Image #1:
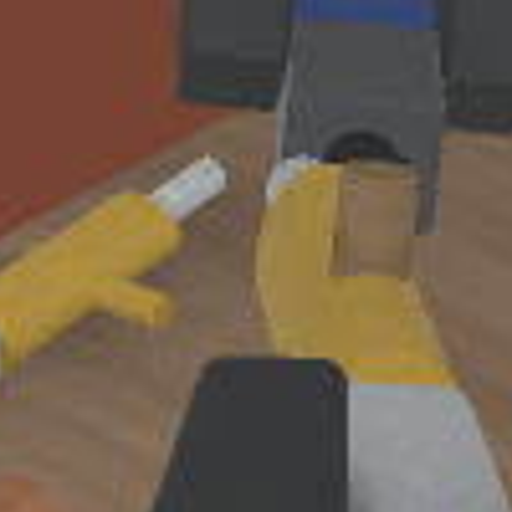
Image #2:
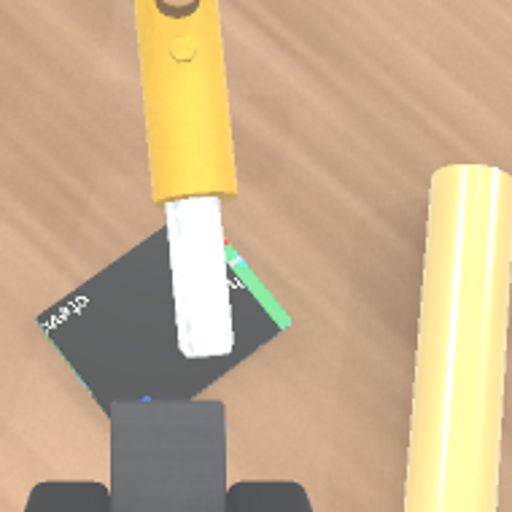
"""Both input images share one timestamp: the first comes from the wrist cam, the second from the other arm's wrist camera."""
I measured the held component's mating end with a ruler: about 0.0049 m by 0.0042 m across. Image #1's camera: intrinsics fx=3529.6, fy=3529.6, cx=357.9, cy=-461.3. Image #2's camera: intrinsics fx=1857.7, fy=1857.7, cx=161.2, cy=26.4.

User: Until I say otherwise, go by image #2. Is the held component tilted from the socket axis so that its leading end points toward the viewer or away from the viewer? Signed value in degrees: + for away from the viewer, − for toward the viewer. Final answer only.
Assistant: 5
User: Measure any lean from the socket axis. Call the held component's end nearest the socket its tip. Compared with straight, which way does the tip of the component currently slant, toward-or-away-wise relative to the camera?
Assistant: Away from the camera
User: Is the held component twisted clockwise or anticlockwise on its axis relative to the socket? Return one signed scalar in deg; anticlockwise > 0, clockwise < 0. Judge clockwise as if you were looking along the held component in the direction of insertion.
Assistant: 0
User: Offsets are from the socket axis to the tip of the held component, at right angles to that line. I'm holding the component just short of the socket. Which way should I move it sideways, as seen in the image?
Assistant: Left.
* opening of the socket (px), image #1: (360, 166)
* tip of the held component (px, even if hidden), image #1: (299, 185)
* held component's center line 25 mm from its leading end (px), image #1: (345, 322)
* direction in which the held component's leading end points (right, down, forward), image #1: [-0.12, -0.12, 0.99]
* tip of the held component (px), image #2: (211, 355)
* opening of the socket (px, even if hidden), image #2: (168, 404)
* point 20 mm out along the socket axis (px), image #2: (167, 182)
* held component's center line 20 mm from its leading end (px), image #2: (189, 134)
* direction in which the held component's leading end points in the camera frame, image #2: [0.10, 0.97, -0.21]
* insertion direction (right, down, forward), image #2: [0.00, 0.95, -0.30]
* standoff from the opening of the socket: 4.3 mm
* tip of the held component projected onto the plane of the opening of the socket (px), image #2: (211, 404)
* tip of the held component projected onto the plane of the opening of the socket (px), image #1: (299, 159)
